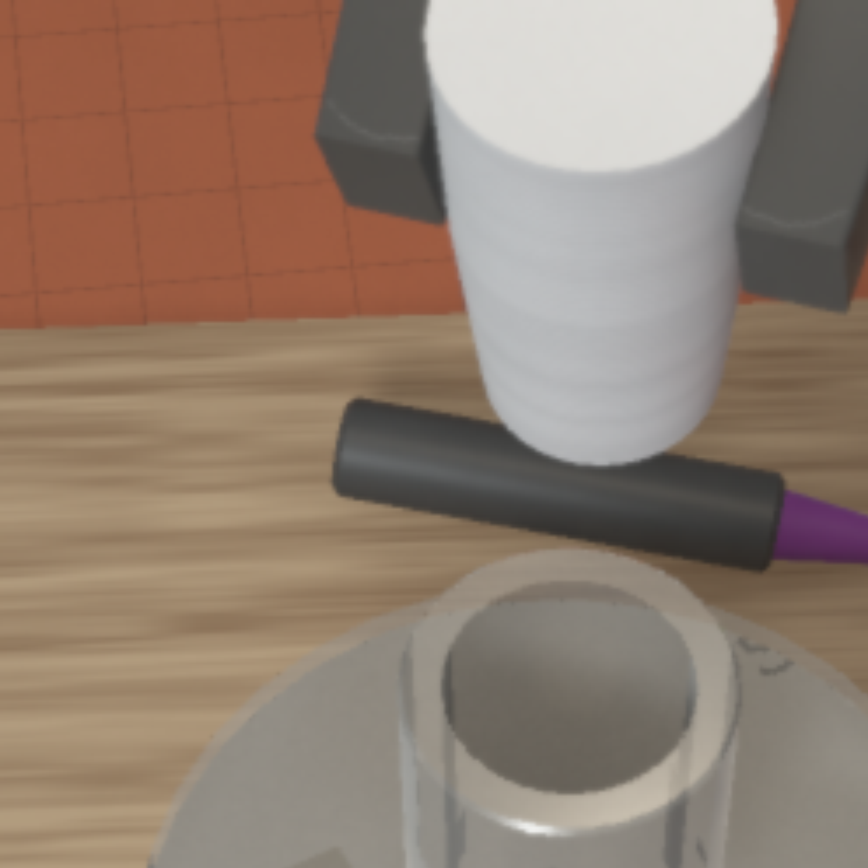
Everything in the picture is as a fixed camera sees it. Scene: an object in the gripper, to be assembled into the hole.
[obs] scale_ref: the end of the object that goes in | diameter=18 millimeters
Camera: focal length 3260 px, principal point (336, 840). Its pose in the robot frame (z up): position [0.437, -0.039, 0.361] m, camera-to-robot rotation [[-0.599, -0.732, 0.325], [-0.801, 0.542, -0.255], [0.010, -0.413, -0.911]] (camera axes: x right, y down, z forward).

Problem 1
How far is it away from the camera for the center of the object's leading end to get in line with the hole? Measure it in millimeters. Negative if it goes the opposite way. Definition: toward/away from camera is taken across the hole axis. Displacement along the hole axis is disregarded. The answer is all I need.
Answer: 0.4
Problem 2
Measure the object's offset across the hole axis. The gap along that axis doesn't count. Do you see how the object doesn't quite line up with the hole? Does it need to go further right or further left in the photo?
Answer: It needs to go further left.
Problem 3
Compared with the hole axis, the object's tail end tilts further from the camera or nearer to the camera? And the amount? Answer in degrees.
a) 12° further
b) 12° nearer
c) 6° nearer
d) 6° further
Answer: c
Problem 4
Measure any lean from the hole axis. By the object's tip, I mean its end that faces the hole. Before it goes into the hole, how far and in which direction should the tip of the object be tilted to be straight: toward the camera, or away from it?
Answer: 6° toward the camera
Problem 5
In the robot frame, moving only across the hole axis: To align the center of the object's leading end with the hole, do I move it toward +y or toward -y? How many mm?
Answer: +y, 0.8 mm
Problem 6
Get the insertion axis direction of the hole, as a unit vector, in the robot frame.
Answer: [-0.12, 0.02, -0.99]
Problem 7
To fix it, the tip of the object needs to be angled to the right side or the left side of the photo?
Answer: It needs to be angled to the left side.
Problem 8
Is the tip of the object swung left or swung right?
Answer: It's swung right.
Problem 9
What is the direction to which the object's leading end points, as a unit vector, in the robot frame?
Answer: [-0.06, -0.06, -1.00]
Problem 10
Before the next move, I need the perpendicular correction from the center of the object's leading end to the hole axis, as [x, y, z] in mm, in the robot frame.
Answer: [1.3, 0.8, -0.1]
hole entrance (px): (569, 685)
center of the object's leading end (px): (602, 362)
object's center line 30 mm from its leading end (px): (600, 60)
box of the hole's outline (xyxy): [441, 580, 696, 793]
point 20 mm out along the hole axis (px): (574, 524)
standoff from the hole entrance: 38.0 mm
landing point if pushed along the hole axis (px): (588, 690)
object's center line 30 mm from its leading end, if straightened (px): (616, 19)
